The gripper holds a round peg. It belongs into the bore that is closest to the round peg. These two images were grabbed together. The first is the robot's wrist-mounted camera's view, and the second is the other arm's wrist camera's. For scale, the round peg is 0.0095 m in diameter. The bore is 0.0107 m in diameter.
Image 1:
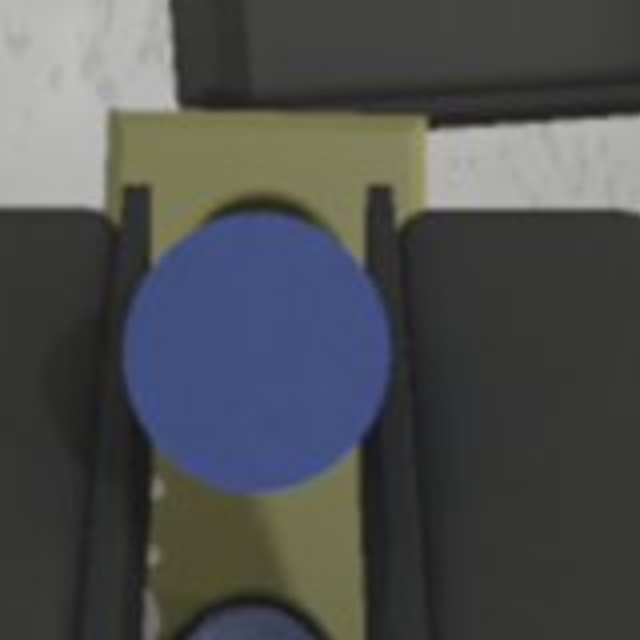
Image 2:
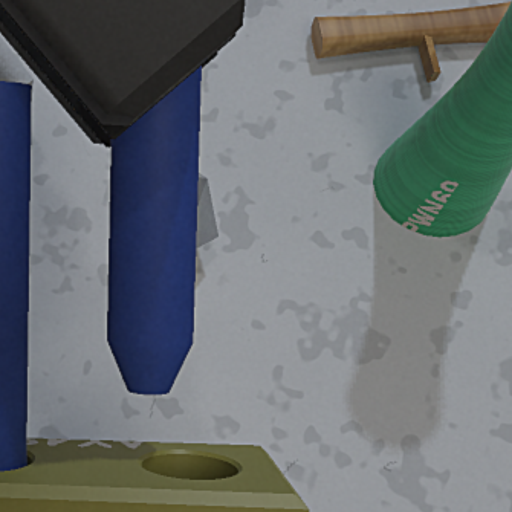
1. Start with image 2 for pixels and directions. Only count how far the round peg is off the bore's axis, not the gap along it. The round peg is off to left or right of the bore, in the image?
Left

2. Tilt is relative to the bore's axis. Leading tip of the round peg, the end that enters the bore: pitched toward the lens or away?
Toward the lens

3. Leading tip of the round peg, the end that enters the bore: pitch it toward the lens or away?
Away
